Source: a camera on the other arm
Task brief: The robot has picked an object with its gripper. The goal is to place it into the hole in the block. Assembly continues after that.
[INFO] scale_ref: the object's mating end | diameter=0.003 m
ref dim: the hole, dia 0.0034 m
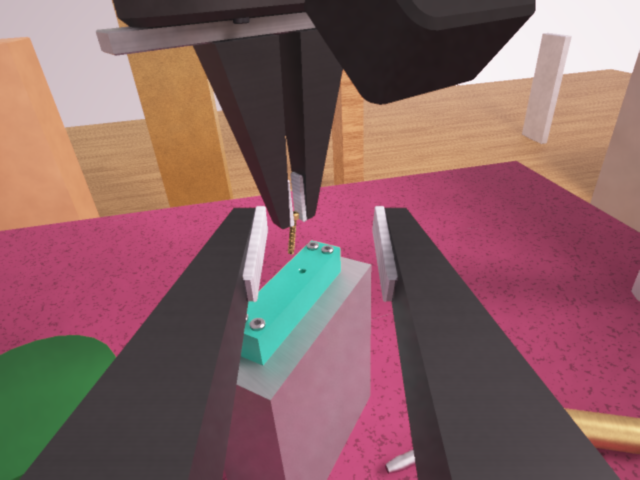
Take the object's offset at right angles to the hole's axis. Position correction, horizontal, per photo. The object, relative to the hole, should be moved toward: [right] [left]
Right

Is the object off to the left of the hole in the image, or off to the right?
It's off to the left.

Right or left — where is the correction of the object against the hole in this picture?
Right

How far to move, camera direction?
7.8 mm toward the camera.

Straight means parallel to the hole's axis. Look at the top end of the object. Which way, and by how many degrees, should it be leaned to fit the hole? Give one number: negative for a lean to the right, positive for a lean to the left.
+10°

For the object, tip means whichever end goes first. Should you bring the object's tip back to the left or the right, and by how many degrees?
The right, 10°

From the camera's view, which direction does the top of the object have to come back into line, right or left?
Left

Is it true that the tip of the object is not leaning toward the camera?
No

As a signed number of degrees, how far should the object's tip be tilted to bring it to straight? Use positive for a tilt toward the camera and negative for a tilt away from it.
-6°
